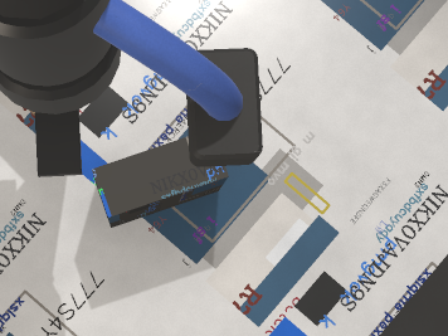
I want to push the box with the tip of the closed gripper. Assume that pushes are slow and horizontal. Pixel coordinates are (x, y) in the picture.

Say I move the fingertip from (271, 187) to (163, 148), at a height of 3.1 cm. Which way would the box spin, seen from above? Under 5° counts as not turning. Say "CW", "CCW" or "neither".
CCW
